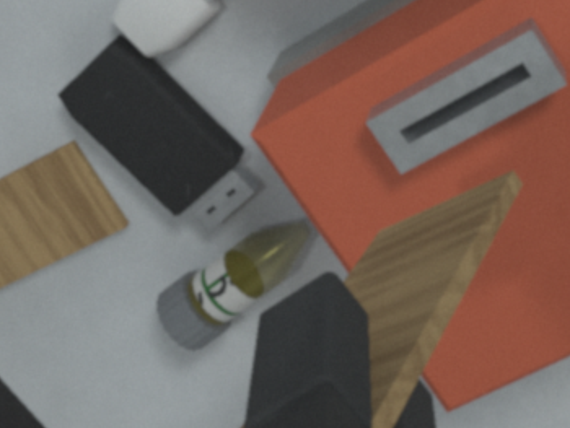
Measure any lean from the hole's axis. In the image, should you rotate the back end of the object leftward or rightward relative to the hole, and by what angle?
Rightward, 14°
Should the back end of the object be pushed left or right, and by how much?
Right, 14°
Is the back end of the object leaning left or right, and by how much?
Left, 14°
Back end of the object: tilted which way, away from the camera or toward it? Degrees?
Away from the camera, 5°
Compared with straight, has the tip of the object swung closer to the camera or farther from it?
closer
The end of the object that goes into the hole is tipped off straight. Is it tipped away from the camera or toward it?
toward
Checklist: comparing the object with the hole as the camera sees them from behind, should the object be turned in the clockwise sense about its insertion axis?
Yes
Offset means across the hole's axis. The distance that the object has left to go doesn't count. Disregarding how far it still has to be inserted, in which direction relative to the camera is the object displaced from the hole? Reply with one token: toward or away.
away
